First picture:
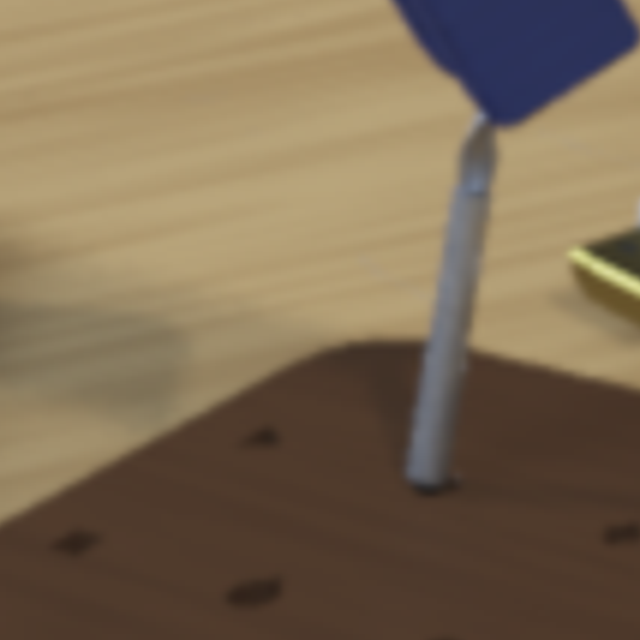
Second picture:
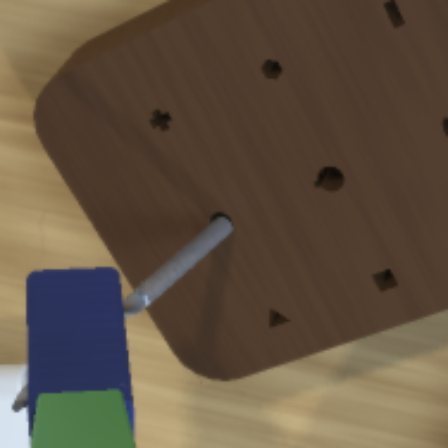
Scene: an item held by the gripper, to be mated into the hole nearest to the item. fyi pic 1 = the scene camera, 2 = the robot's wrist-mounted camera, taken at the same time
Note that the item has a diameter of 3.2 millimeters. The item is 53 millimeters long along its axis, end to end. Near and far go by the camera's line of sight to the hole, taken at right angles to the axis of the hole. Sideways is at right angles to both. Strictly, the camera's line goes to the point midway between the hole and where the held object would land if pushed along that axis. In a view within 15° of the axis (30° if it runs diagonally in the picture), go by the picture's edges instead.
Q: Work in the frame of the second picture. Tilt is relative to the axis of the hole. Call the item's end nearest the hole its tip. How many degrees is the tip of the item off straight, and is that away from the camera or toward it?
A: 13°, toward the camera
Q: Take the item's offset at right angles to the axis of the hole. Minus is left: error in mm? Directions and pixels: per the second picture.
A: 0.7 mm
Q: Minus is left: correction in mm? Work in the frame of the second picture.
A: -0.7 mm
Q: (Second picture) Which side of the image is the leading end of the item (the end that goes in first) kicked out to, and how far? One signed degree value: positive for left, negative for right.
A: -15°
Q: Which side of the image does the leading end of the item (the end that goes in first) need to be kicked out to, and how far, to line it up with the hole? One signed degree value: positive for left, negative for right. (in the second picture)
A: 15°
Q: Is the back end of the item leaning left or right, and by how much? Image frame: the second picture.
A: Left, 15°
